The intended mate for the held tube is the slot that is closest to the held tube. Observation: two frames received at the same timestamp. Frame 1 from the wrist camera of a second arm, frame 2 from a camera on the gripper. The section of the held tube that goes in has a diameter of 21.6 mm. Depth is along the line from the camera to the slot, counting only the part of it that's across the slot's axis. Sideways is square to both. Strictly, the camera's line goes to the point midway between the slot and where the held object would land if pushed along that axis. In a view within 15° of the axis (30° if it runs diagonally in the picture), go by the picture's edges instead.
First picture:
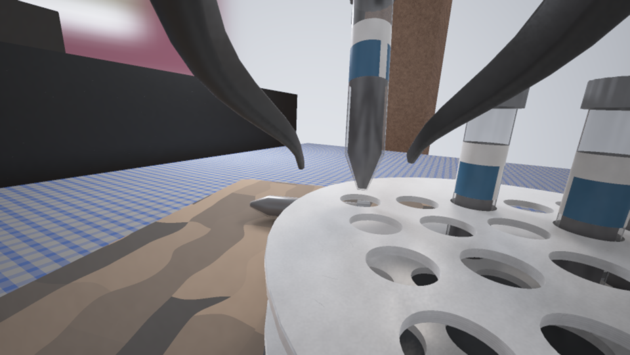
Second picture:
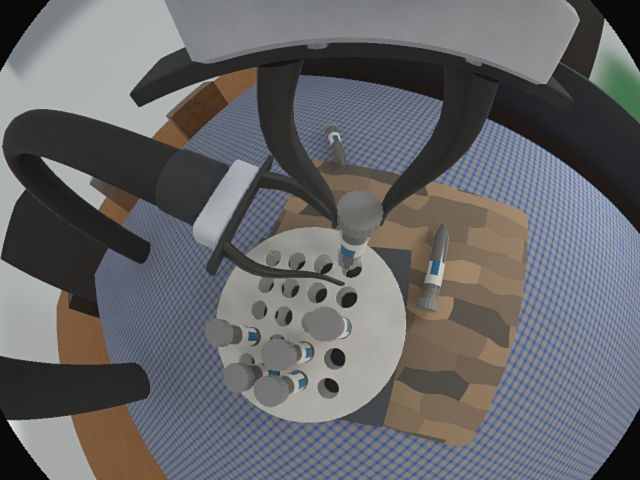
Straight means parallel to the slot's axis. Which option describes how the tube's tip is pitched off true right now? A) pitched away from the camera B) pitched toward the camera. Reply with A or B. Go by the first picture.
B

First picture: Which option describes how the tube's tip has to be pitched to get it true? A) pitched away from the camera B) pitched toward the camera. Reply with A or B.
A

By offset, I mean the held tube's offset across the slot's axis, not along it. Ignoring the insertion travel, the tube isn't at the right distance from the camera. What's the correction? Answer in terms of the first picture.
Move it farther from the camera.

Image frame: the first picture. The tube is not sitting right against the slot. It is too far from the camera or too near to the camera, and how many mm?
Too near to the camera, by 3.9 mm.

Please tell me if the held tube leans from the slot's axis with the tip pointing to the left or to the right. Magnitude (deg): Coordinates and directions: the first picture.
2 degrees right

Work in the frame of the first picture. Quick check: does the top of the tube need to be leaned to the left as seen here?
No.
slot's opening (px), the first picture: (360, 199)
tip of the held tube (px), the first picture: (362, 190)
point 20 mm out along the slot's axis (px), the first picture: (363, 165)
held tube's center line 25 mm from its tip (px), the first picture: (364, 144)
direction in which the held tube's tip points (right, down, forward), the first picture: [-0.06, 1.00, 0.01]
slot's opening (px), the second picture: (351, 267)
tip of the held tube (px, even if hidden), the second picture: (347, 264)
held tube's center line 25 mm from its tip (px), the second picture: (348, 257)
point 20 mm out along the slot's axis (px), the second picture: (348, 261)
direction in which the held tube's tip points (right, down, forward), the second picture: [0.05, 0.37, 0.93]
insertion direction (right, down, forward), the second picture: [0.28, 0.41, 0.87]
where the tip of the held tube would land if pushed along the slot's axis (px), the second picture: (348, 266)
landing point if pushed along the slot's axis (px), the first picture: (361, 202)
